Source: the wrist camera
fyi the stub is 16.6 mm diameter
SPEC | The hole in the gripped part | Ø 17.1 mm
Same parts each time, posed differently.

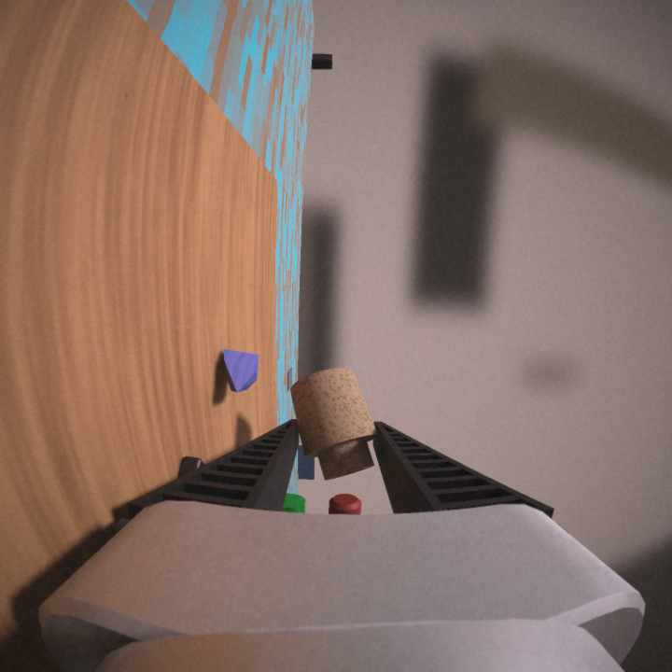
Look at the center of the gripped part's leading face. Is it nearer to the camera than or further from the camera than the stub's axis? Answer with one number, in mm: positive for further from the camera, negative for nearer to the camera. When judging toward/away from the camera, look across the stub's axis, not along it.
2.6
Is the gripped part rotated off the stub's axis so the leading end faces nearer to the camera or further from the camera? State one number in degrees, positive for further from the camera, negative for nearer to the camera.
-26
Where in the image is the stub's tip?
(345, 498)
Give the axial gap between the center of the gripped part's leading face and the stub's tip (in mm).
13.6 mm

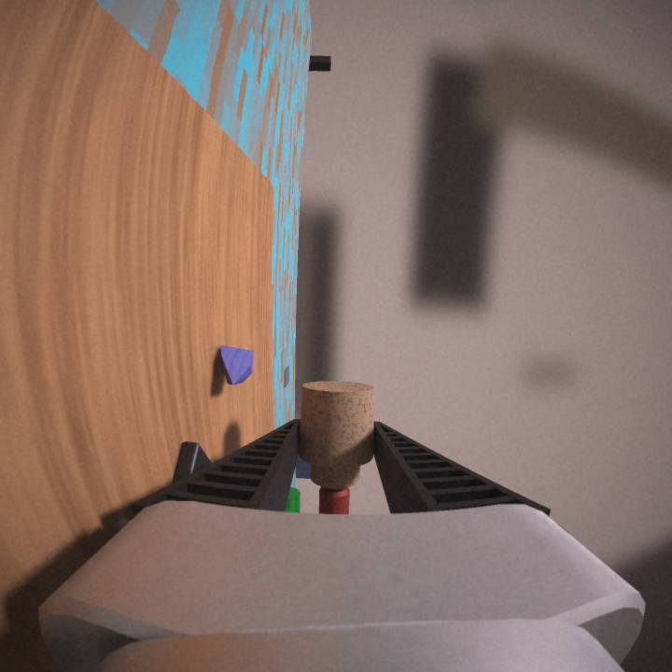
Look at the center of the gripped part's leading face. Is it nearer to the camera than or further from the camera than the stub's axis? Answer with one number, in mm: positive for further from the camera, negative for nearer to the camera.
0.0
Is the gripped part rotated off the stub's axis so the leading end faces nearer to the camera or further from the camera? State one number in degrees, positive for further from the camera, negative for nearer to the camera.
0
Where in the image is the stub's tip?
(334, 487)
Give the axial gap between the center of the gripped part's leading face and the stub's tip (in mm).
5.1 mm

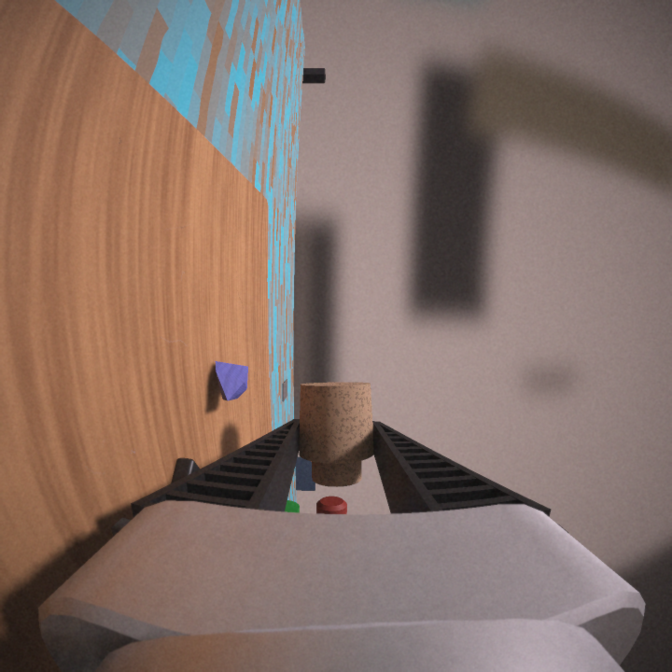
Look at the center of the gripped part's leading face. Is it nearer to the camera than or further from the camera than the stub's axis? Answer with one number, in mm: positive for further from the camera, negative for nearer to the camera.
0.0
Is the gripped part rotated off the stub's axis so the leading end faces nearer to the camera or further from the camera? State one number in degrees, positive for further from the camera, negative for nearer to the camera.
-3
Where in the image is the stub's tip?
(331, 500)
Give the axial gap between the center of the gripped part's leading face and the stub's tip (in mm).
13.4 mm

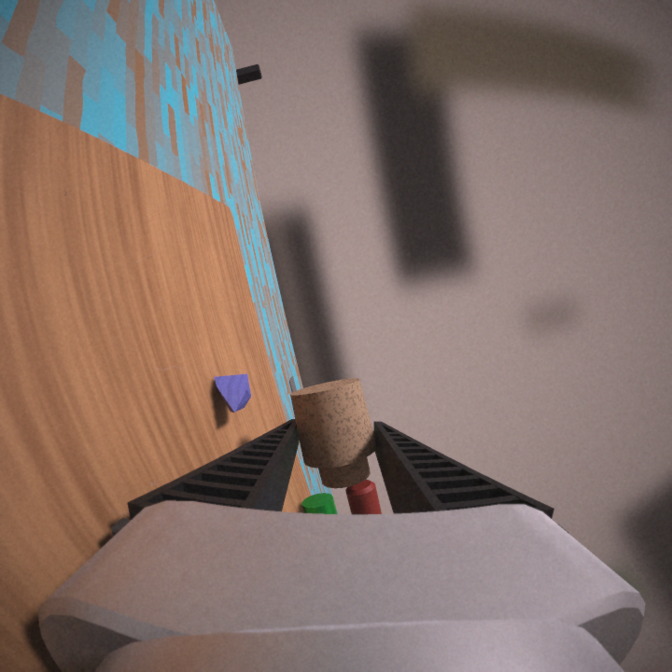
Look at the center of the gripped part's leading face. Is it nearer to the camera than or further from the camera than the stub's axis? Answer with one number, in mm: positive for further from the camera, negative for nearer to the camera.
-1.8
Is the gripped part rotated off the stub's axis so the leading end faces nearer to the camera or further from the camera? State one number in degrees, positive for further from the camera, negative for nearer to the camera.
-2
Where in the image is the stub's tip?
(359, 484)
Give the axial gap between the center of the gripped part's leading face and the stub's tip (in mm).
6.8 mm

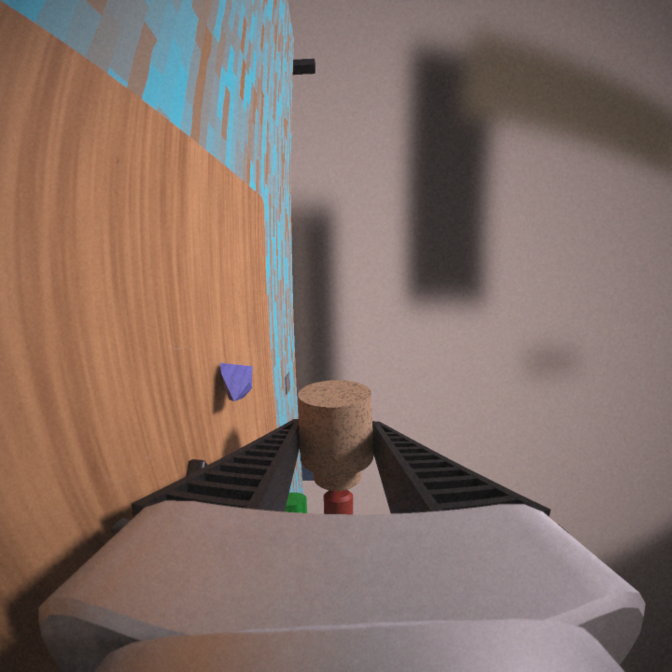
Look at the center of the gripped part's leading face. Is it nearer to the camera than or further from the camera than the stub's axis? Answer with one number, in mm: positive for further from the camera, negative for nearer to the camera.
0.0
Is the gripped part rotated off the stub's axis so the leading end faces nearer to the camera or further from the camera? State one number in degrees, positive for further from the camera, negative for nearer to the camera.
12
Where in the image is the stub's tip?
(338, 492)
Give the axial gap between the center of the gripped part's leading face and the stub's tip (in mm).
9.8 mm

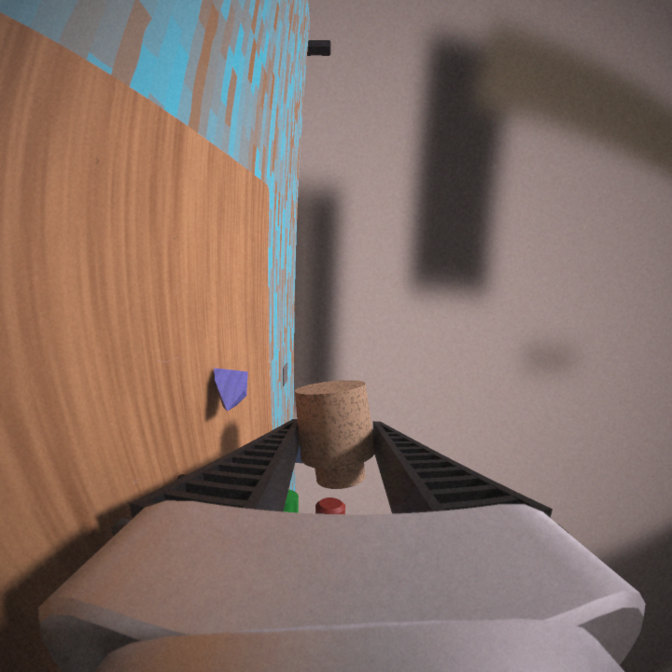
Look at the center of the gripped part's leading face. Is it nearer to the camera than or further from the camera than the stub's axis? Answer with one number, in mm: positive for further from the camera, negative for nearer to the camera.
1.1
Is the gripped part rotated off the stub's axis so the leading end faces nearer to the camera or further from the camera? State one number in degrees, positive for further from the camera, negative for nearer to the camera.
-2
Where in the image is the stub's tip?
(330, 503)
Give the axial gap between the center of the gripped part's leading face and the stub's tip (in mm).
15.4 mm

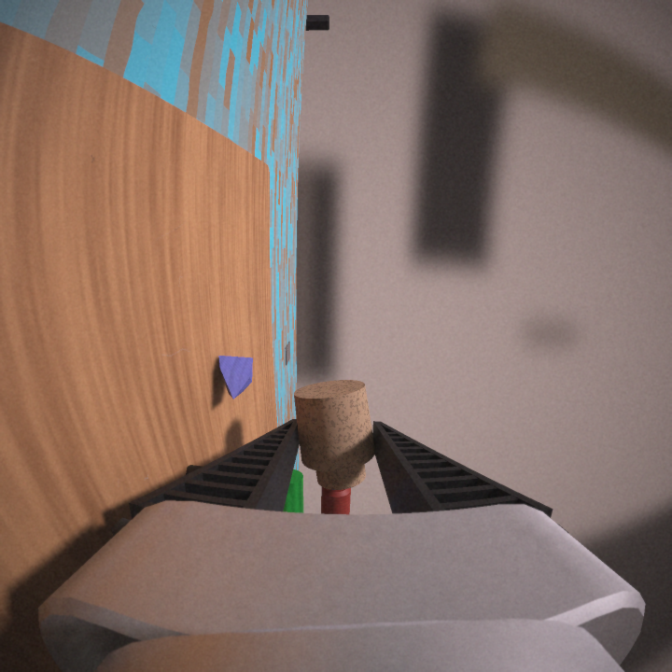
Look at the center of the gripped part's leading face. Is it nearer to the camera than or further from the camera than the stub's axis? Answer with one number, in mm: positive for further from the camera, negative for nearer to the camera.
-3.6
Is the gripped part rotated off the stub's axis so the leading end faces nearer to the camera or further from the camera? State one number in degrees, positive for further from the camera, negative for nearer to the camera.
-3
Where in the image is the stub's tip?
(336, 485)
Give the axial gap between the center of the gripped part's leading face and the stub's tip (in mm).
7.7 mm

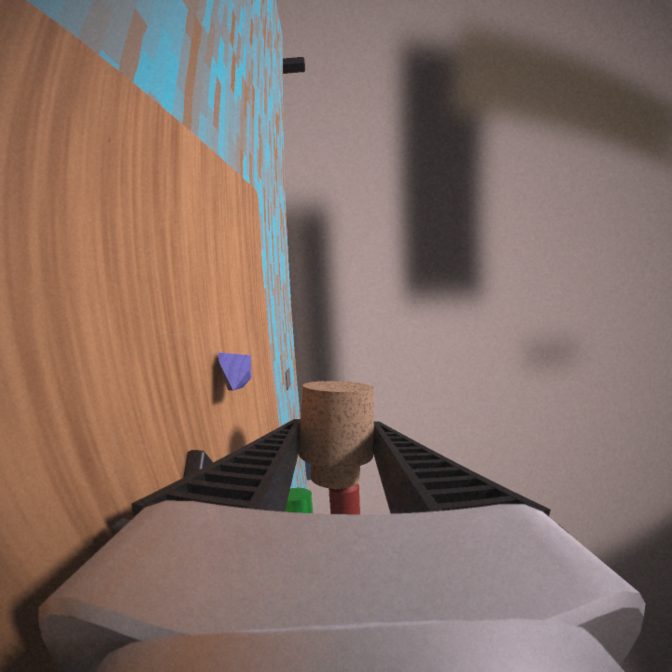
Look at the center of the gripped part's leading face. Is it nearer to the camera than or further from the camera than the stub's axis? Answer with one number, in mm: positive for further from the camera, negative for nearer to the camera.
-1.4
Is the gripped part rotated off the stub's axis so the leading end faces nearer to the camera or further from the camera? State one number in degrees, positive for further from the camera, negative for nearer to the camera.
0
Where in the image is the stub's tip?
(343, 483)
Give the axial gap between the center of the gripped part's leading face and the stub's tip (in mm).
3.7 mm
